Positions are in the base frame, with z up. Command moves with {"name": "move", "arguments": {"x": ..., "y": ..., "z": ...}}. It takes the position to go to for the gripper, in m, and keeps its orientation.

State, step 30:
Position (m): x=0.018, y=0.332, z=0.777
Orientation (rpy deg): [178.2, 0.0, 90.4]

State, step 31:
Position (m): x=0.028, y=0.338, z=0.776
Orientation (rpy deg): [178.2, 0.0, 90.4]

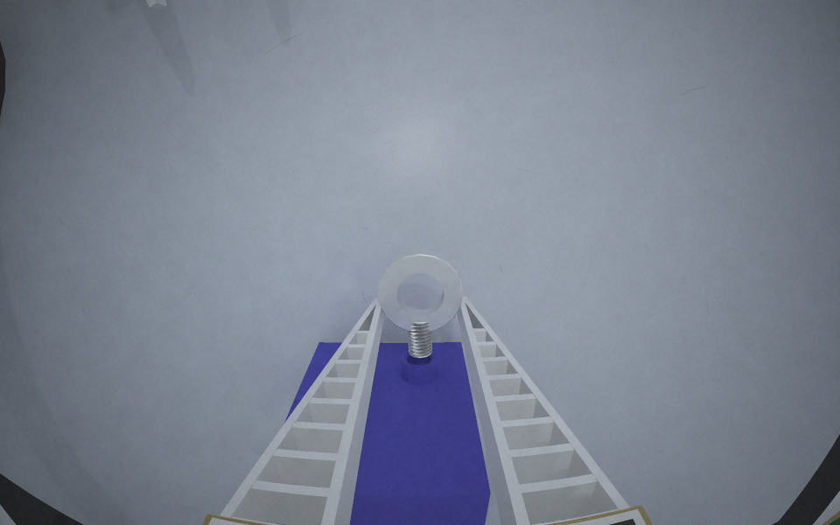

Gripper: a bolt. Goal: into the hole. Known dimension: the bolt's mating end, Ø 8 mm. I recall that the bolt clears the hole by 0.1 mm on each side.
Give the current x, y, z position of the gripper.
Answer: x=0.028, y=0.338, z=0.776
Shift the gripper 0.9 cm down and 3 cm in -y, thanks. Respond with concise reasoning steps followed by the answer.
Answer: Now at x=0.028, y=0.338, z=0.776
Move by x=0.000, y=-0.030, z=-0.009
x: 0.028 + 0.000 = 0.028
y: 0.338 - 0.030 = 0.308
z: 0.776 - 0.009 = 0.767
Final answer: {"name": "move", "arguments": {"x": 0.028, "y": 0.308, "z": 0.767}}
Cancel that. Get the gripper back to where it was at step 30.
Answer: {"name": "move", "arguments": {"x": 0.018, "y": 0.332, "z": 0.777}}
